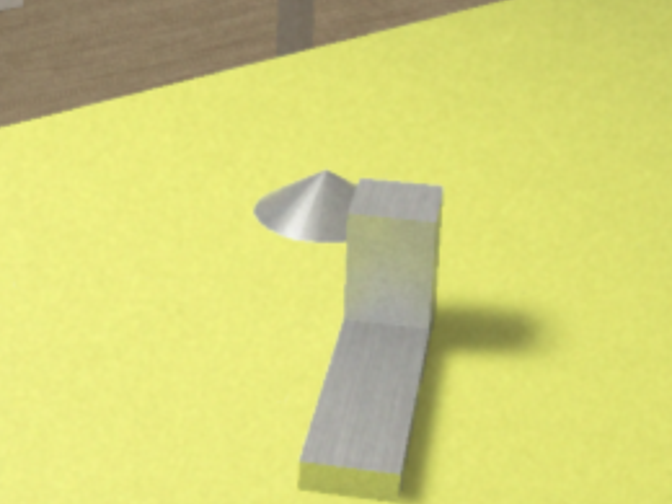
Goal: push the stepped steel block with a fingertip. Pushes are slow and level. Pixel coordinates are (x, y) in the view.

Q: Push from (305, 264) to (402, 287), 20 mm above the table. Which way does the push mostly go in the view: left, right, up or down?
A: right

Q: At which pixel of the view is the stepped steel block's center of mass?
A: (384, 311)

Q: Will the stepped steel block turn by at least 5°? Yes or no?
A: Yes
